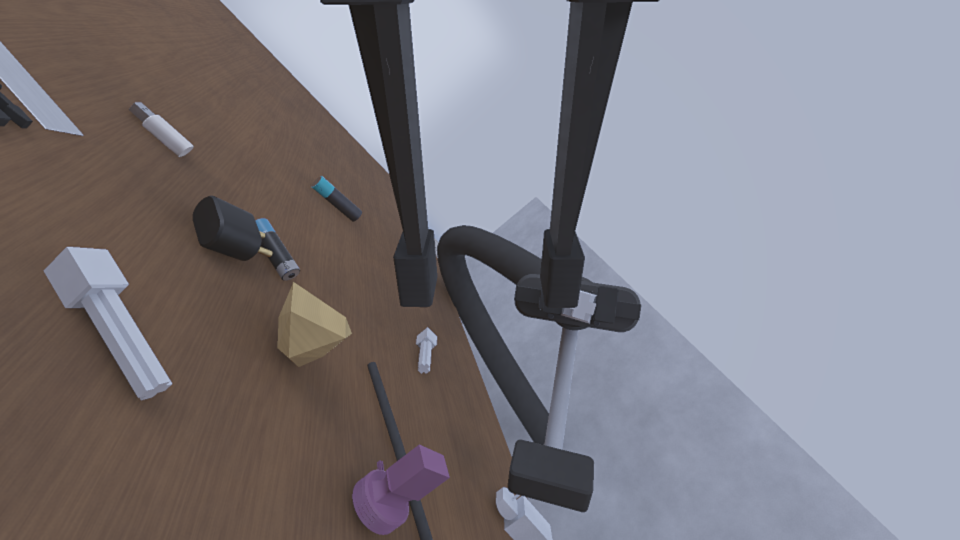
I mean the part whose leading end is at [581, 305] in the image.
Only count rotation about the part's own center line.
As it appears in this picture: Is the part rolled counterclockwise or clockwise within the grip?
Clockwise

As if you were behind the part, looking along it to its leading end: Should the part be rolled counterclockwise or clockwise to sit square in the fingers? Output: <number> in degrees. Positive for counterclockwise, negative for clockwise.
-8

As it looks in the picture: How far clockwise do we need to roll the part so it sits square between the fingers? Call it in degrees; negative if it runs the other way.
-8

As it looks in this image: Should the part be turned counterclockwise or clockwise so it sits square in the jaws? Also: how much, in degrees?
8 degrees counterclockwise
